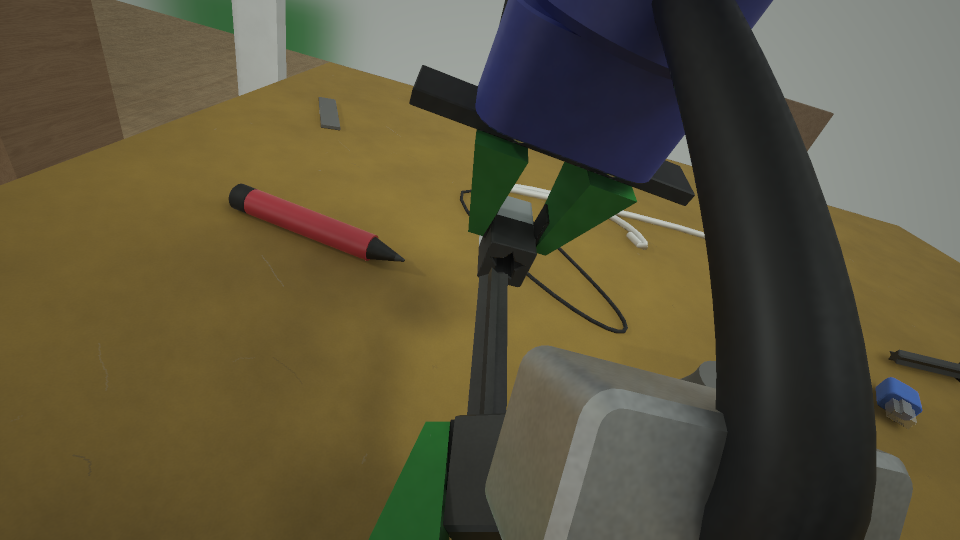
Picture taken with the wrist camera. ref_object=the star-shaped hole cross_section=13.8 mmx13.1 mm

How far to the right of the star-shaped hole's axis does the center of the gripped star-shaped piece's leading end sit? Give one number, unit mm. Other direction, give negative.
-4.9
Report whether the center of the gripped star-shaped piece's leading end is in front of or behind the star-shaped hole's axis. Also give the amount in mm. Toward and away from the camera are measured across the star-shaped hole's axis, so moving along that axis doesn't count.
4.3 mm in front
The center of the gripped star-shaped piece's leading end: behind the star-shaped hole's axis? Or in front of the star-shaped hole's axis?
In front
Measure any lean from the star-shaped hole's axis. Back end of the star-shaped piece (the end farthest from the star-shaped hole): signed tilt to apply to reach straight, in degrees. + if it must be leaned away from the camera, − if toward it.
2°
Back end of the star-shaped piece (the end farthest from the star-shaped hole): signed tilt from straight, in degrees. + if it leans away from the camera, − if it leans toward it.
-2°
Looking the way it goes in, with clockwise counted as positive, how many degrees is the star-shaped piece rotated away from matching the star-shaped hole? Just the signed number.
-26
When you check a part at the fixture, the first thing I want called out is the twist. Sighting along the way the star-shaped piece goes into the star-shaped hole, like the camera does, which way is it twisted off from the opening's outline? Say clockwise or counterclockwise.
counterclockwise
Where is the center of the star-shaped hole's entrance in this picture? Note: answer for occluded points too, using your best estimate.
(506, 266)
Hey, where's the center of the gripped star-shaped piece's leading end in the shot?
(494, 277)
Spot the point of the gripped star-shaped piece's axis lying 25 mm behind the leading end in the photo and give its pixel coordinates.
(491, 325)
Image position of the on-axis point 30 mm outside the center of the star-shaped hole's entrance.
(507, 320)
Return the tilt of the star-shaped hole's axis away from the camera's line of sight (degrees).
41
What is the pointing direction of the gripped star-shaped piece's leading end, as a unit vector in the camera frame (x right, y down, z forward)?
[0.05, -0.65, 0.76]
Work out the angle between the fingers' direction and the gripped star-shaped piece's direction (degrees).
4
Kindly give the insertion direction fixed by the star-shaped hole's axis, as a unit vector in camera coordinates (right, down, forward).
[0.02, -0.67, 0.74]
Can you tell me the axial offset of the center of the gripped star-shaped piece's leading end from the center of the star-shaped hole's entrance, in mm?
11.8
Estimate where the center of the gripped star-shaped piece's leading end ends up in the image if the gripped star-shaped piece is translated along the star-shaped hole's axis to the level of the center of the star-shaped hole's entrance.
(494, 258)
